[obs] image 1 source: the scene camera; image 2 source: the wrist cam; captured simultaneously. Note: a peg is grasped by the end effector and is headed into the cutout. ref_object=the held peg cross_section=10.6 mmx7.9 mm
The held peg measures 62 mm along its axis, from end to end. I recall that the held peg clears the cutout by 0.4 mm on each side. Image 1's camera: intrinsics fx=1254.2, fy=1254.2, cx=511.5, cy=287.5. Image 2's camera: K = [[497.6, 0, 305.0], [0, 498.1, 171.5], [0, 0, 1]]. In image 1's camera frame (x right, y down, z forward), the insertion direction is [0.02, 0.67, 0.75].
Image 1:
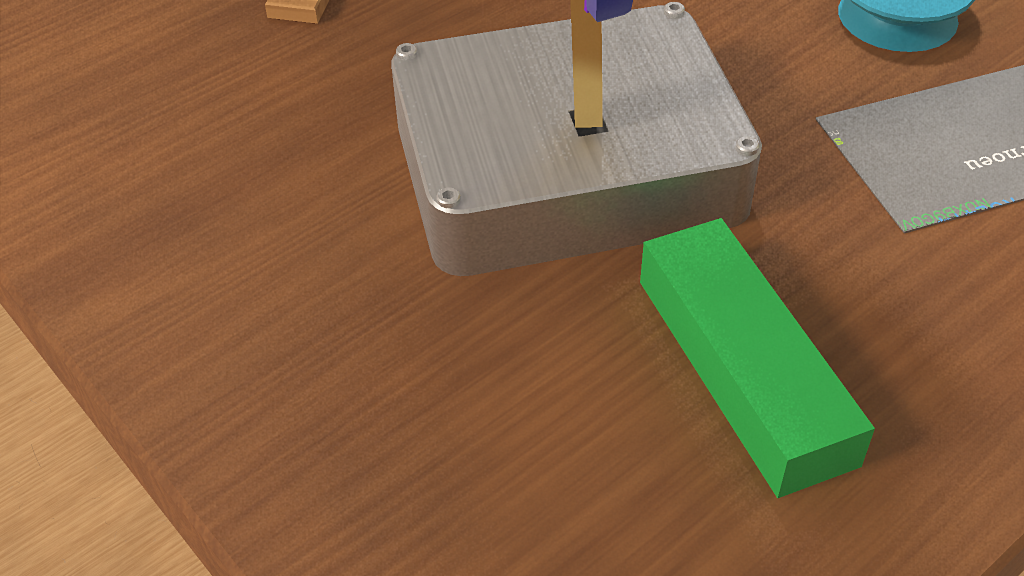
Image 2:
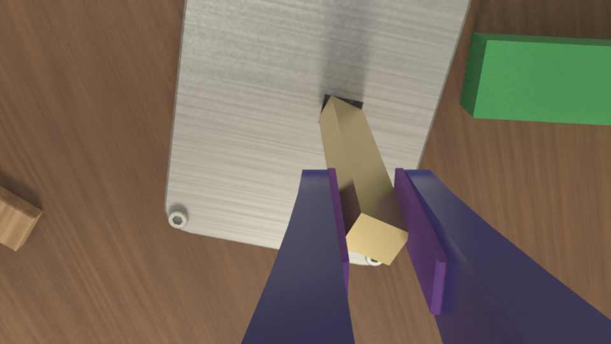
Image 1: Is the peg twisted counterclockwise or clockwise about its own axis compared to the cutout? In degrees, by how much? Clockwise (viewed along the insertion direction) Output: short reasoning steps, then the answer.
Across its tip, its midline runs from x=575, y=114 to x=602, y=113
Matched to the cutout, that would run from x=575, y=116 to x=602, y=110
So it's rolled about 16° clockwise
So: 16 degrees clockwise
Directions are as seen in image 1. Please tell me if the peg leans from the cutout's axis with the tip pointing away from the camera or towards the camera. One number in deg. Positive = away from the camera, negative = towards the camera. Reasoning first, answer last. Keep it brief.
If it were straight, the peg would be seen about 50° from end-on
It's seen about 44° from end-on
Its back end leans 50 - 44 = 6° towards the camera, so its tip points away from the camera
So: 6
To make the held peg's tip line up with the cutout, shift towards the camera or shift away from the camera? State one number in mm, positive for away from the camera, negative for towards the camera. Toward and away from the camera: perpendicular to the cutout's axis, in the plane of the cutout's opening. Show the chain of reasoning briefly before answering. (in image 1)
Image 1: tip at x=588, y=113, cutout at x=588, y=121
Image 2: tip at x=340, y=114, cutout at x=340, y=112
Let g be the gap along the axis, d the offset away from image 1's camera, and s the offset to the right in image 1
s ≈ 0.1 mm
In image 1 it looks 2.1 mm out along the axis: 0.76 g + 0.65 d = 2.1
In image 2 it looks 0.6 mm out along the axis: 0.28 g - 0.58 d - 0.77 s = 0.6
Solving: g = 2.7 mm, d = 0.1 mm
So: -0.1
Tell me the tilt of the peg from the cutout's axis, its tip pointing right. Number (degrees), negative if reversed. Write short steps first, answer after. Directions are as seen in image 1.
Tip at x=588, y=113
30 mm back along its center line: x=587, y=35
If it were straight, that would be at x=592, y=28
The difference has a component of 4.8 px left
At about 3.72 px/mm, that's 4.8 / 3.72 = 1.3 mm
Its back end leans asin(1.3 / 30) = 2° that way, so its tip points right
So: 2
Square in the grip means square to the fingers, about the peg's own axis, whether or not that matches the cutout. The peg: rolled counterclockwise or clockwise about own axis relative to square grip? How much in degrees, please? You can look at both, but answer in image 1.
27 degrees clockwise
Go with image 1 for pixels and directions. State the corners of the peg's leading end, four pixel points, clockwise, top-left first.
x=575, y=100, x=602, y=100, x=602, y=127, x=575, y=127
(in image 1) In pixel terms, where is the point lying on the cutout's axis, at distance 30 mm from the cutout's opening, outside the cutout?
x=591, y=36
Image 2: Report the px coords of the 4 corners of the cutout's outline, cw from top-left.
x=325, y=94, x=363, y=102, x=356, y=130, x=318, y=122
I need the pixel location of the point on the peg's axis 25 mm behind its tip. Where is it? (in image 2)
x=351, y=151
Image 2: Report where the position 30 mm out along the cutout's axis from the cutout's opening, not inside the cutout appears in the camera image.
x=345, y=147
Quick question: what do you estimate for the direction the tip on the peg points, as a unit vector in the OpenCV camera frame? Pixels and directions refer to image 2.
[-0.04, -0.47, 0.88]
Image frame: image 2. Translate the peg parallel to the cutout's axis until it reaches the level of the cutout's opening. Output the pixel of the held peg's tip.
x=340, y=112
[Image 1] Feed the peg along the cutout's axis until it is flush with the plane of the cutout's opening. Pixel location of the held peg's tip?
x=588, y=120
